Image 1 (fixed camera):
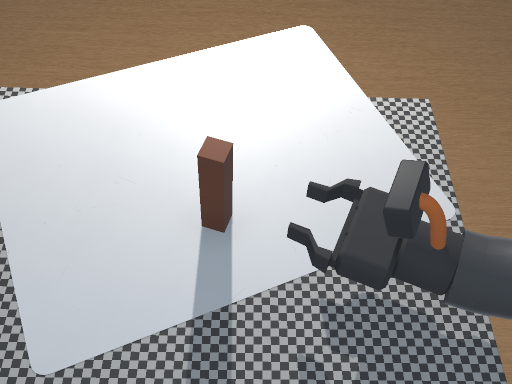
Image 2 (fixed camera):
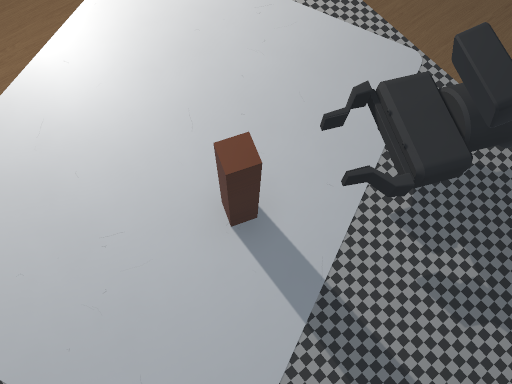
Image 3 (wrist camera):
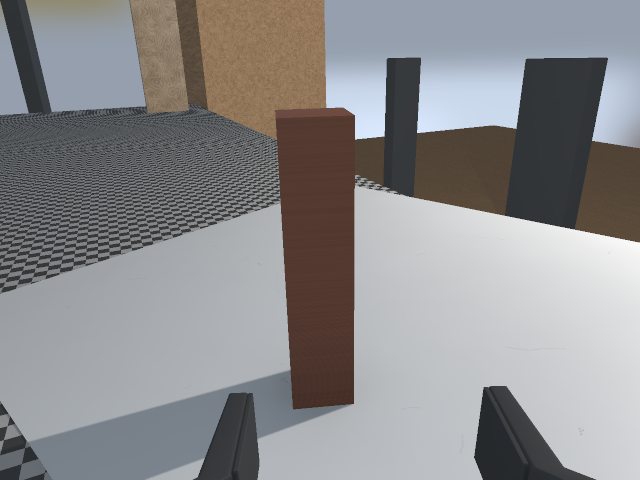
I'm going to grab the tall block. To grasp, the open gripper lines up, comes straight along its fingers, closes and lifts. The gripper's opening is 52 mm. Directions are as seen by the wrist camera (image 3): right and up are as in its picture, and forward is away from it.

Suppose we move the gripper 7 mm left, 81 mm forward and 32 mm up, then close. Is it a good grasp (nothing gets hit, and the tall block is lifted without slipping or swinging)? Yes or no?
Yes

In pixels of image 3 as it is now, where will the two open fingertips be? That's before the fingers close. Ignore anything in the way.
[266, 270] and [392, 266]

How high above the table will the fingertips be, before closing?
61 mm
